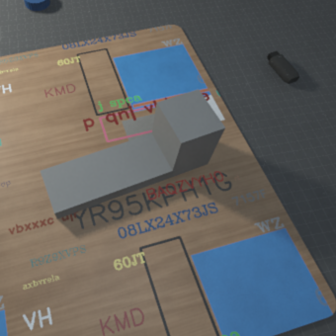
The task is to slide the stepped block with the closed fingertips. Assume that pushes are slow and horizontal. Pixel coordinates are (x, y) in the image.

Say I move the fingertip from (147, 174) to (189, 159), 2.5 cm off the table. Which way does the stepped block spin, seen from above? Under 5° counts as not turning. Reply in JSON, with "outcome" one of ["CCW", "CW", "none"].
{"outcome": "CCW"}
